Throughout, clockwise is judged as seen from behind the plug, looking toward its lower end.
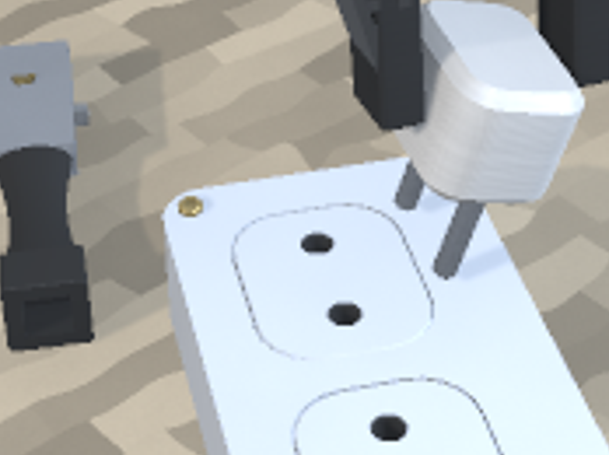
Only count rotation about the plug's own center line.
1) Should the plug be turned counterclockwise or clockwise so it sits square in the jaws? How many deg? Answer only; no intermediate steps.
0°
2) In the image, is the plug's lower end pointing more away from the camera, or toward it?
Away
